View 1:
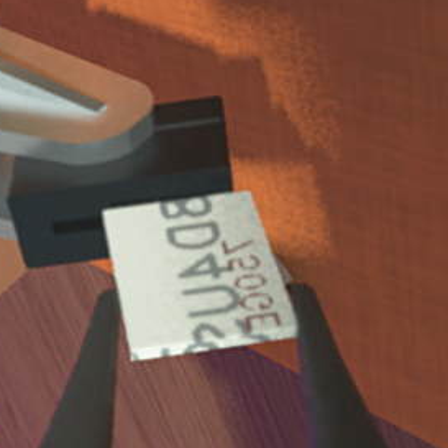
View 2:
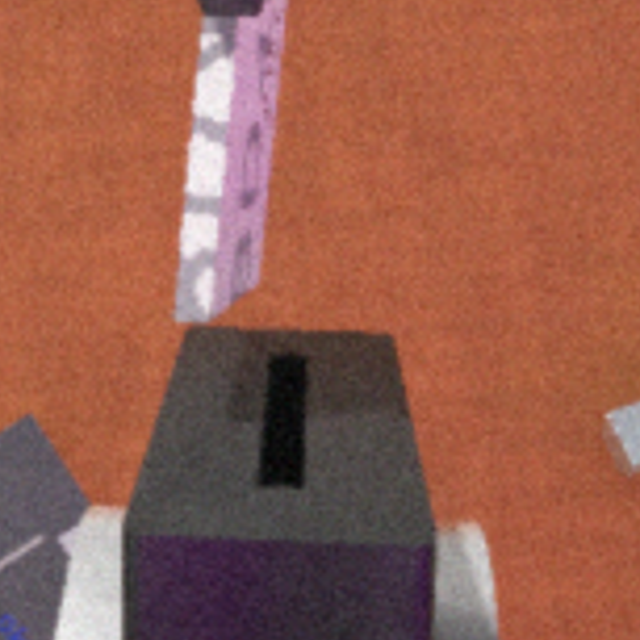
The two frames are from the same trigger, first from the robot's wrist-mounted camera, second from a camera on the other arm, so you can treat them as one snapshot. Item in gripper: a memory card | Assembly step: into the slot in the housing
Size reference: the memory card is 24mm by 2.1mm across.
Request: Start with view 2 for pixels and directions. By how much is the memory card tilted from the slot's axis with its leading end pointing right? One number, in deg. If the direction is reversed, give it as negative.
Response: -4

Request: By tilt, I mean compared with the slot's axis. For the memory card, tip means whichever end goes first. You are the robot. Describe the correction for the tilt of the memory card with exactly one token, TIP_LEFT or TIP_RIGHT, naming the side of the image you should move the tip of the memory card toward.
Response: TIP_RIGHT

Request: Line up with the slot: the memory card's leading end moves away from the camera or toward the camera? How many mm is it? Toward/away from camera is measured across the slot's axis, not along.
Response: 10 mm toward

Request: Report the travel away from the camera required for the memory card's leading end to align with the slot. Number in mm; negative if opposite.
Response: -10

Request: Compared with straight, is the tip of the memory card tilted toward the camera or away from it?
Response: The tip is tilted 8° toward the camera.

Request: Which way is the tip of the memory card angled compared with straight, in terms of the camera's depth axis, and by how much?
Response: Toward the camera, 8°

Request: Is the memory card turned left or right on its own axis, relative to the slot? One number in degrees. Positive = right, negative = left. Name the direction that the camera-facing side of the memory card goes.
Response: -6

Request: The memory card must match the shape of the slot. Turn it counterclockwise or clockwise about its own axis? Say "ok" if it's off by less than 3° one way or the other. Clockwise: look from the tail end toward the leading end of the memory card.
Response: counterclockwise

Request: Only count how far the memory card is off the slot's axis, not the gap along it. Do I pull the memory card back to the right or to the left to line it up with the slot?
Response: right
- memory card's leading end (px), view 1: x=176, y=205
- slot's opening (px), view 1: x=124, y=219
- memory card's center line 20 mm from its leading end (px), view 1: x=199, y=287
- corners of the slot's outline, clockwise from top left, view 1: x=51, y=222, x=195, y=203, x=197, y=216, x=55, y=235
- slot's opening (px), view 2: x=285, y=411
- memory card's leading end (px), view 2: x=221, y=301
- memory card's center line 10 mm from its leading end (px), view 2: x=235, y=156
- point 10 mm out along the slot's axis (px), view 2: x=289, y=255
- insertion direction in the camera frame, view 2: [-0.02, 0.99, 0.16]
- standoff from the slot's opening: 4 mm
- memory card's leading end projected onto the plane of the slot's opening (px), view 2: x=219, y=364
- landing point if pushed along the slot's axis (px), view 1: x=175, y=189

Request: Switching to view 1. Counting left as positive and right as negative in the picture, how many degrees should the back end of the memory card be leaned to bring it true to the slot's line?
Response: 8°

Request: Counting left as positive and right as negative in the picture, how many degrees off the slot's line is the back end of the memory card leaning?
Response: -8°
